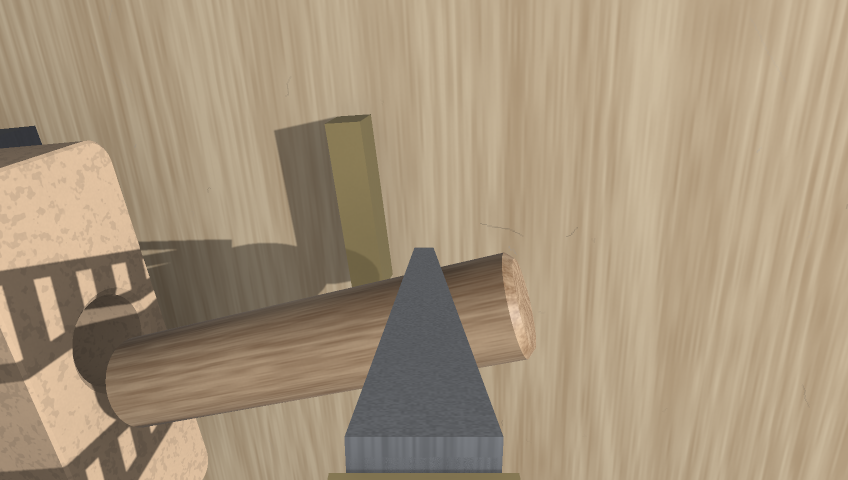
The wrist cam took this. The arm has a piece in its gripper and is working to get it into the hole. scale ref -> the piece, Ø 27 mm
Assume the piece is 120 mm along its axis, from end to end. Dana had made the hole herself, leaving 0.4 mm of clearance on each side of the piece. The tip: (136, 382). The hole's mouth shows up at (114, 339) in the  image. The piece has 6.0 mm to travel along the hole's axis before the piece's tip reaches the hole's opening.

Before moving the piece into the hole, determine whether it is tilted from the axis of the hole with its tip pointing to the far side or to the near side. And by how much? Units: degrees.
4° to the far side

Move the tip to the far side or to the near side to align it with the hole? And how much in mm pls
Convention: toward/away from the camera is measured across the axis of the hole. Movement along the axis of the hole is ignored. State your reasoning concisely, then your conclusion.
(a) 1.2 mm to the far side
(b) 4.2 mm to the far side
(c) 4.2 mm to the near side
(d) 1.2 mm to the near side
Tip at (136, 382), hole at (114, 339)
Gap along the axis ≈ 6.0 mm
Pushed straight in, it lands at (119, 381)
Its miss has a component of 10.1 px to the far side
Scale that way ≈ 2.42 px/mm
Offset = 10.1 / 2.42 = 4.2 mm
=> c

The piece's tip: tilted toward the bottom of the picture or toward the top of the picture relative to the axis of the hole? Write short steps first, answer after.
Tip at (136, 382)
50 mm back along its center line: (279, 353)
If it were straight, that would be at (287, 386)
The difference has a component of 33.4 px toward the top of the picture
At about 3.64 px/mm, that's 33.4 / 3.64 = 9.2 mm
Its rear end leans asin(9.2 / 50) = 11° that way, so its tip points toward the bottom of the picture
=> Down
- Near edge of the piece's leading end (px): (105, 383)
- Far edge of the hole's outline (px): (146, 341)
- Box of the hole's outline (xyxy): [78, 294, 146, 386]
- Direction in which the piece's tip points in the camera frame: [-0.93, 0.23, 0.27]
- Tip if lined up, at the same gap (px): (131, 340)
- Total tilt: 11°
